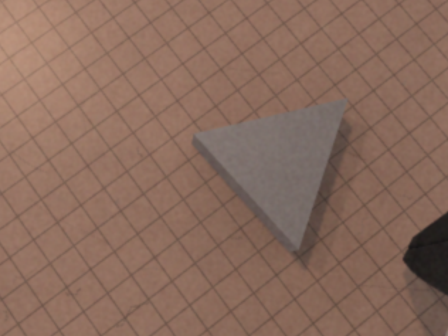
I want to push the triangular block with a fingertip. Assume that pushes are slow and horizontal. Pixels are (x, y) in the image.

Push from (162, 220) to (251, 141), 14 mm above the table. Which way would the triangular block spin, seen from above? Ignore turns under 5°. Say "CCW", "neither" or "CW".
CW
